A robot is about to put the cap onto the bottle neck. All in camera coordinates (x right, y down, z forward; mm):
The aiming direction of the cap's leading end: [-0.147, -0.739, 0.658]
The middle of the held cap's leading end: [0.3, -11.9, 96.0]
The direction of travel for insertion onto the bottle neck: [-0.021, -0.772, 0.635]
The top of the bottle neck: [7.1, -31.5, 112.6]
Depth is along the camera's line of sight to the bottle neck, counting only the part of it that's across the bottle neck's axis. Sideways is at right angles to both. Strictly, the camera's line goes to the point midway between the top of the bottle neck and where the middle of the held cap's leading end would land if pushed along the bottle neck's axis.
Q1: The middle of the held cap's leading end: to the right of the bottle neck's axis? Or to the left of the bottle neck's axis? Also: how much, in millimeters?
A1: 7.3 mm left
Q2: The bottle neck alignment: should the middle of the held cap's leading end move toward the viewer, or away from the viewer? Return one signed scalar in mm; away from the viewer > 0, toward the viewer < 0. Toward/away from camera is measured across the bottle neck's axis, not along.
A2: 1.0
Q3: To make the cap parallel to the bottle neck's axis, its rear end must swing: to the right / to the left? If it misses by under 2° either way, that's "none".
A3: Left
